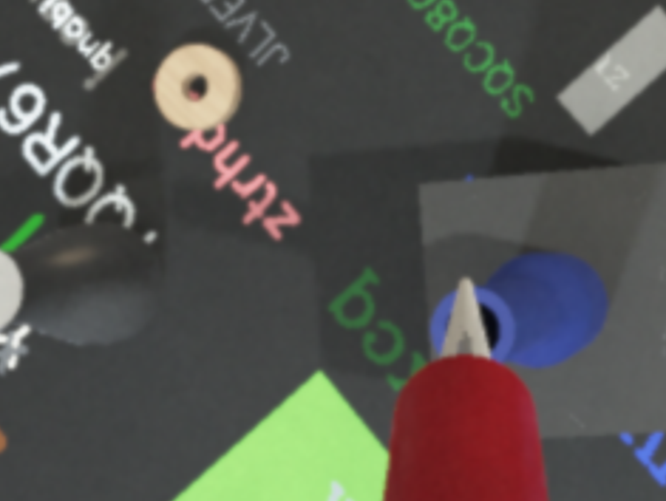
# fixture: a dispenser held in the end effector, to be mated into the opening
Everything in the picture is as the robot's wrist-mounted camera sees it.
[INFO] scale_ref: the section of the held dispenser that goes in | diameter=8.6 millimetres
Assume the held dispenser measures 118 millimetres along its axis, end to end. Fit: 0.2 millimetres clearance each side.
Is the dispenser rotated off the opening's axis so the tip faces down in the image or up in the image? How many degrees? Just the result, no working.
up, 15°
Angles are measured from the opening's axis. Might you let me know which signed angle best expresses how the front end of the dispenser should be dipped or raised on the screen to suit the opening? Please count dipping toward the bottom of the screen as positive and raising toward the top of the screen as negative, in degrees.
+15°
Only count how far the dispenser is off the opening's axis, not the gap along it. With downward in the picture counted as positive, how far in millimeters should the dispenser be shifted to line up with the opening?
+7.7 mm
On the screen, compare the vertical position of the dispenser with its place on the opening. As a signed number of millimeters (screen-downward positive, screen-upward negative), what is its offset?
-7.7 mm
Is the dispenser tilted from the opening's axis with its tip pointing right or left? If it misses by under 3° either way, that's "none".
left
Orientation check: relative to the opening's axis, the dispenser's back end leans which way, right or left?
right
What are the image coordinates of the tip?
[465, 284]
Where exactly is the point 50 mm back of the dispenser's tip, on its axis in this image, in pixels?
[465, 414]
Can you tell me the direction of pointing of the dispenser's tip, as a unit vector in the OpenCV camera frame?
[0.00, -0.22, 0.98]
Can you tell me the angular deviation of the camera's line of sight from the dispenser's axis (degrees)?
16°
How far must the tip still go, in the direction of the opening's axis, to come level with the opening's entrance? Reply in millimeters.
Can't tell exactly when looking along the axis: about 5 to 27 mm. A look from the side would settle it.
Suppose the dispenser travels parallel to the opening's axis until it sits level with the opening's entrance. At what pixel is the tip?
[488, 281]
